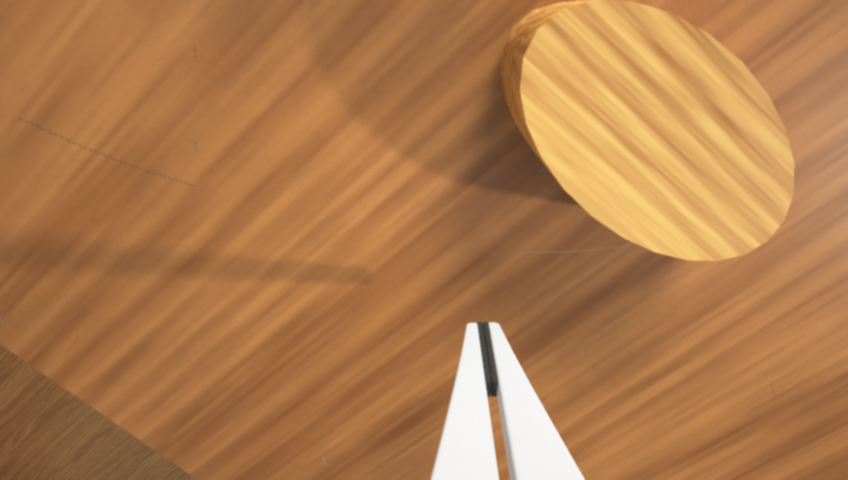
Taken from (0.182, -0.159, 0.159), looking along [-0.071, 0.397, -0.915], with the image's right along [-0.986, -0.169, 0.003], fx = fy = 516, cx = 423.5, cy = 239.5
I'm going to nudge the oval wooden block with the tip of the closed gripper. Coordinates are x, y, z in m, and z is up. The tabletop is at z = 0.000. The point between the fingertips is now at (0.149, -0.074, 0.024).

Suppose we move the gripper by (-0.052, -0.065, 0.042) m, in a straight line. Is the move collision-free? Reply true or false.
true

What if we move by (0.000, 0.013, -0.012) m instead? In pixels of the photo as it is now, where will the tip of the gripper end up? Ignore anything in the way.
(470, 340)

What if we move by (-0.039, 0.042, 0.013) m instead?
(577, 477)

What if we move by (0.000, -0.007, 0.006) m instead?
(489, 321)

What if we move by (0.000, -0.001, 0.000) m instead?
(482, 326)
